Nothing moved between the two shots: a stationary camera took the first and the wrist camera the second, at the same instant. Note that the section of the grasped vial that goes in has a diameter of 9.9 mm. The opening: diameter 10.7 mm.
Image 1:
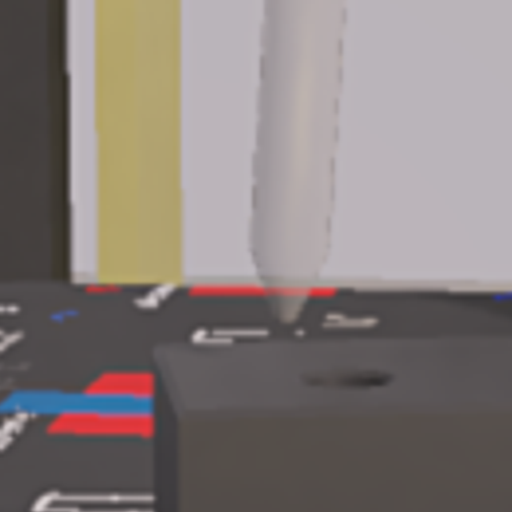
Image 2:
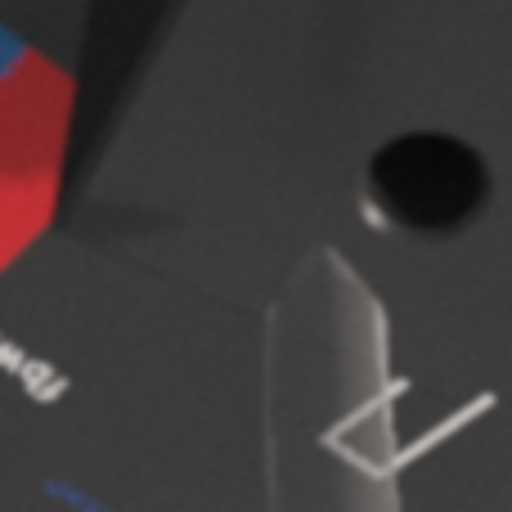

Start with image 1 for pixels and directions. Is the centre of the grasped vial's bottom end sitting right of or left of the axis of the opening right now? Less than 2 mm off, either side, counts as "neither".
Left

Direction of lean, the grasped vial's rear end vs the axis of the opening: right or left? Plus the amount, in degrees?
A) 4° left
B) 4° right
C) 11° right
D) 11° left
B

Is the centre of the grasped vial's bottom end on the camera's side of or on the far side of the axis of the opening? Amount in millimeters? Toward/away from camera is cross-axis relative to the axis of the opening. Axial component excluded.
Far side, 5.7 mm

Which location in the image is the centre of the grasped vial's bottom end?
[284, 320]

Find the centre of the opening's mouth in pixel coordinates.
[345, 378]

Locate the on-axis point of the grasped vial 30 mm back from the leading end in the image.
[300, 79]

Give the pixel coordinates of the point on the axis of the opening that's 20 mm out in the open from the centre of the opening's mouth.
[346, 216]

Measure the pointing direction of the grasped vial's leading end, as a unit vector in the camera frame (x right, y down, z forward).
[-0.06, 0.97, 0.22]

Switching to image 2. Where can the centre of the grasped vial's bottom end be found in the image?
[322, 256]

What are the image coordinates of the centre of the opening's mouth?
[424, 188]

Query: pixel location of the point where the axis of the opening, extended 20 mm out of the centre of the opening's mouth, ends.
[427, 342]

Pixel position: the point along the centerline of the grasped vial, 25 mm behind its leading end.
[330, 454]

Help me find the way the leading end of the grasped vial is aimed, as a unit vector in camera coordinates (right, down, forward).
[-0.05, -0.78, 0.63]

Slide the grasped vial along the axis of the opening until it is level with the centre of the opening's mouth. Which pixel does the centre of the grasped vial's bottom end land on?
[323, 211]

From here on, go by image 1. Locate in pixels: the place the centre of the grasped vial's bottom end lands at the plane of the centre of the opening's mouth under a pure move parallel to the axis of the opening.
[284, 369]
